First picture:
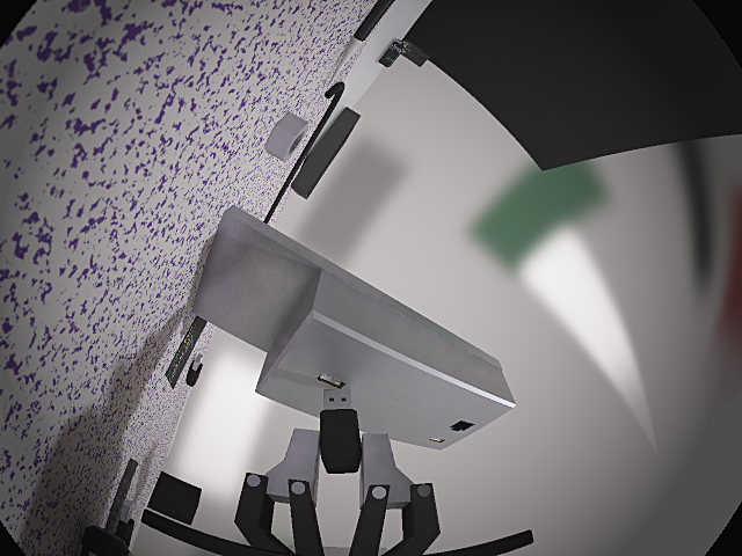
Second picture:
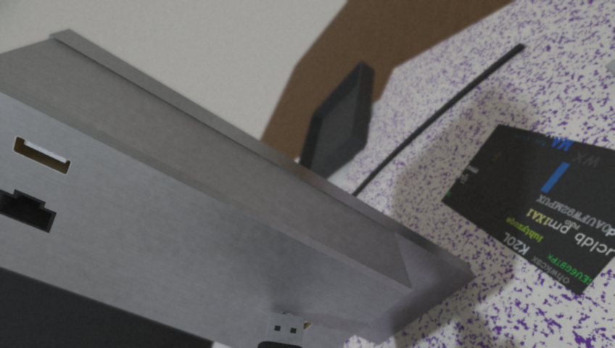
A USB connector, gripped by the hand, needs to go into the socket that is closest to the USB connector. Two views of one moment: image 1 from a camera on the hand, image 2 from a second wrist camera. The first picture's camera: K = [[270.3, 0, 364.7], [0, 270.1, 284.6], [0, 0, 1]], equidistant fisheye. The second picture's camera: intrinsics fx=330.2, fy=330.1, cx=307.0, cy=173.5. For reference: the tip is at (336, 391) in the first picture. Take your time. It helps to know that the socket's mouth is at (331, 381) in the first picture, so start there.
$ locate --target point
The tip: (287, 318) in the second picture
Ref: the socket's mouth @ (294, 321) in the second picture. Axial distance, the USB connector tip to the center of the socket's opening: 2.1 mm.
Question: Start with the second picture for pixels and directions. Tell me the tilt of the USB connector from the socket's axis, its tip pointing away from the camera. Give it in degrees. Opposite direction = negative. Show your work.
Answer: If it were straight, the USB connector would be seen about 56° from end-on
It's seen about 56° from end-on
Its back end leans 56 - 56 = 0°
Answer: 0
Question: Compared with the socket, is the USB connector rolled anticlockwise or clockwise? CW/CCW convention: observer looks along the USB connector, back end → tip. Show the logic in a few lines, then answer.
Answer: Across its tip, its midline runs from (270, 315) to (304, 320)
Matched to the socket, that would run from (273, 310) to (301, 325)
So it's rolled about 30° anticlockwise
Answer: Anticlockwise
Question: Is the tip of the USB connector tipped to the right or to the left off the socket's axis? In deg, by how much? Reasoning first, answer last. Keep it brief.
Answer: Tip at (287, 318)
10 mm back along its center line: (282, 345)
If it were straight, that would be at (286, 346)
The difference has a component of 3.4 px to the left
At about 3.11 px/mm, that's 3.4 / 3.11 = 1.1 mm
Its back end leans asin(1.1 / 10) = 6° that way, so its tip points to the right
Answer: 6° right
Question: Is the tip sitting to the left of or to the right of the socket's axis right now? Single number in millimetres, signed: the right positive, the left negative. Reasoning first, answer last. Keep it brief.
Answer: Tip at (287, 318), socket at (294, 321)
Gap along the axis ≈ 2.1 mm
Pushed straight in, it lands at (287, 312)
Its miss has a component of 6.9 px to the left
Scale that way ≈ 2.8 px/mm
Offset = 6.9 / 2.8 = 2.5 mm
Answer: -2.5
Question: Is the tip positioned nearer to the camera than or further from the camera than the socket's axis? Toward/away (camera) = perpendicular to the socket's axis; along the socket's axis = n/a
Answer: Nearer
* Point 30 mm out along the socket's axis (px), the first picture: (325, 443)
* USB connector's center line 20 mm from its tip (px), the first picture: (339, 431)
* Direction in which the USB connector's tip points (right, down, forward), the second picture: [0.10, -0.53, 0.84]
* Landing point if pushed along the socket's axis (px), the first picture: (337, 388)
